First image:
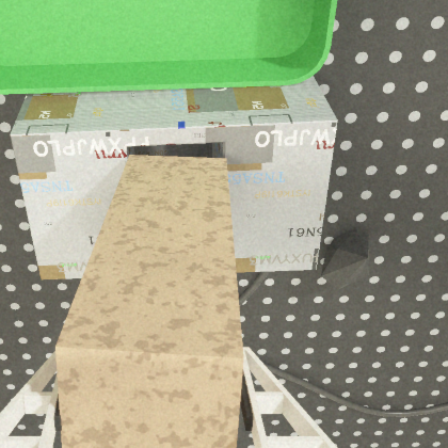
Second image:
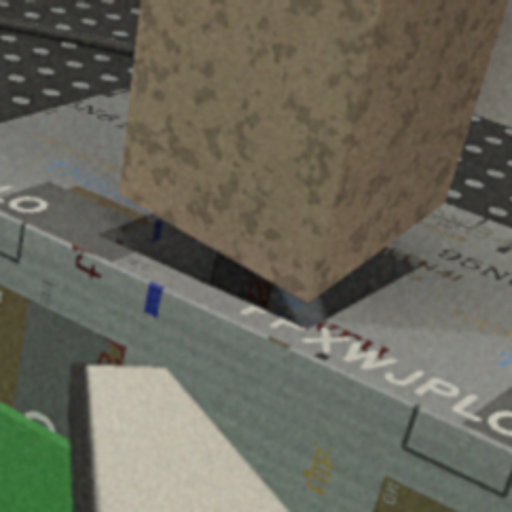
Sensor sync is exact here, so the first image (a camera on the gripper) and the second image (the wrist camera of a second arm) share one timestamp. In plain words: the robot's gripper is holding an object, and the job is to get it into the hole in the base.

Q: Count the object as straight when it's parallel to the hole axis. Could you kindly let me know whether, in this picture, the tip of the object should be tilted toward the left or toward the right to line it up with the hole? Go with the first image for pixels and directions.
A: The tip should be tilted toward the left.
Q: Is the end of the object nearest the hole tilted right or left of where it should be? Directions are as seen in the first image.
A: right
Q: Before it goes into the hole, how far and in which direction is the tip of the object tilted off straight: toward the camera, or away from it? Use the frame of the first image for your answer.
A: 13° away from the camera
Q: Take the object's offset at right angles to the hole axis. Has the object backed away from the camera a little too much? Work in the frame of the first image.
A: Yes
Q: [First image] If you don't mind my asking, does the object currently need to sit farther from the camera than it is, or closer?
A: closer
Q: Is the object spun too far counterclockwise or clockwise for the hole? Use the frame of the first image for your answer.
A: Clockwise
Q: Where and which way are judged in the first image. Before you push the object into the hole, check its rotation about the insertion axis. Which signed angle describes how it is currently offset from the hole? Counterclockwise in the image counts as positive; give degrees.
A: -3°
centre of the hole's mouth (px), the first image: [175, 185]
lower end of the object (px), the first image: [176, 201]
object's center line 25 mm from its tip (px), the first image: [173, 225]
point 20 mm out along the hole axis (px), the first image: [177, 212]
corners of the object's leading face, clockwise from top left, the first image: [129, 154], [226, 158], [221, 245], [129, 240]
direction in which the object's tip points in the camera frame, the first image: [0.09, -0.38, 0.92]
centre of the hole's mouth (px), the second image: [265, 249]
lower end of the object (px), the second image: [282, 198]
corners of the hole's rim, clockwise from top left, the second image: [104, 235], [231, 185], [420, 263], [305, 326]
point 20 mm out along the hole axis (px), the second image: [291, 143]
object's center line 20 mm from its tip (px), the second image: [304, 98]
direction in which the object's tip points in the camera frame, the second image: [-0.04, 0.68, 0.73]
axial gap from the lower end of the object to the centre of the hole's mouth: 9.4 mm
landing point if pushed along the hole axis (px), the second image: [270, 247]
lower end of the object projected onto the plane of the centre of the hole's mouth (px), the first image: [175, 189]
